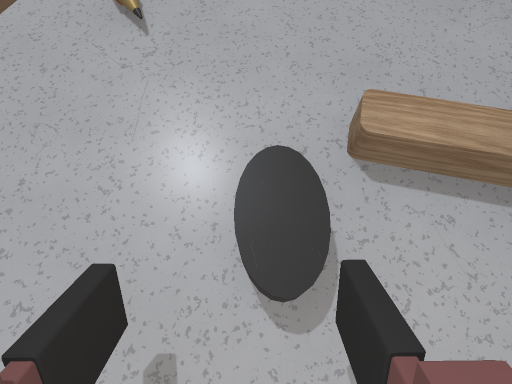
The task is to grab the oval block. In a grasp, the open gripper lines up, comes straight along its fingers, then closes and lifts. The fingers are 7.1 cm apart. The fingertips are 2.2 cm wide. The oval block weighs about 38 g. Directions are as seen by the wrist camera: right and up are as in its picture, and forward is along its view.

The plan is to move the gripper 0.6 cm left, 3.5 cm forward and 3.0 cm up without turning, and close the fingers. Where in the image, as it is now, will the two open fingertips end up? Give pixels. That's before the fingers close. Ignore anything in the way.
(146, 201) and (302, 198)

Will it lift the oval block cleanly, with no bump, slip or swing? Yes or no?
No
